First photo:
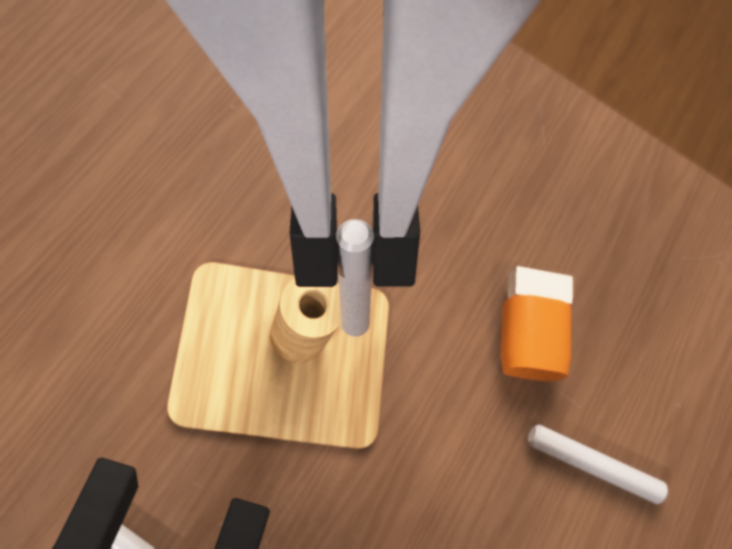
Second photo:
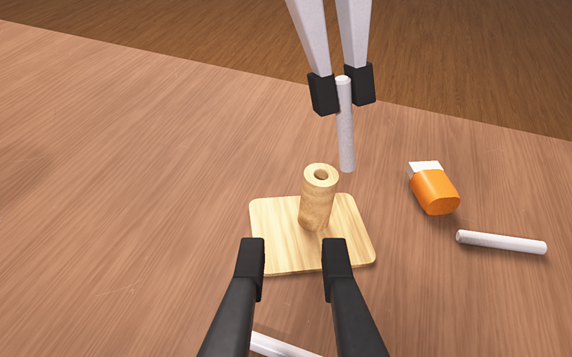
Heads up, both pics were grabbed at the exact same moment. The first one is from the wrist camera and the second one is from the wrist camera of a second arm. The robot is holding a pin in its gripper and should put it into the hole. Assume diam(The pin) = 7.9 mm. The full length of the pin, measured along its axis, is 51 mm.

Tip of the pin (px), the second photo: (347, 169)
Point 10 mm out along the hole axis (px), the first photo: (318, 294)
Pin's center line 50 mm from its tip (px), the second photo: (341, 79)
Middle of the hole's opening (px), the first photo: (313, 304)
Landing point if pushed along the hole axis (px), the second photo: (344, 181)
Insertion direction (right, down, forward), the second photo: [-0.07, 0.72, 0.69]
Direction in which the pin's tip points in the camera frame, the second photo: [0.16, 0.76, 0.63]
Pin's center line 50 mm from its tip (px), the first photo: (354, 234)
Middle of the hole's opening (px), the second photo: (321, 174)
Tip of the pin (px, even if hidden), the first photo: (355, 324)
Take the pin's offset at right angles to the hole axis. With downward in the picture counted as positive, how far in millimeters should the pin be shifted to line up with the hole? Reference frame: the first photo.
-7.5 mm
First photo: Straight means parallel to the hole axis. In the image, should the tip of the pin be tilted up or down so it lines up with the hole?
up
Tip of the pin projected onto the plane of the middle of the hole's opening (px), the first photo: (349, 332)
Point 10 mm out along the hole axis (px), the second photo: (323, 160)
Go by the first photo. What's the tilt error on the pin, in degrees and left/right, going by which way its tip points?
11° right
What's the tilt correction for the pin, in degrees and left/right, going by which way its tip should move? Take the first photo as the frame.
11° left
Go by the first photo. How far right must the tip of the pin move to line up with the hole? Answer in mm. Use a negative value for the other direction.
-10.6
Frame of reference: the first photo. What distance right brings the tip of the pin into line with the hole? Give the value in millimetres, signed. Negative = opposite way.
-10.6
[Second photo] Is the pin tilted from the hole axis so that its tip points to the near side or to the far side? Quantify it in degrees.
Near side, 1°
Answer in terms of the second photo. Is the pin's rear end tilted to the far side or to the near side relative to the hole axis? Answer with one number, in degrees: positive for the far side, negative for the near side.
1
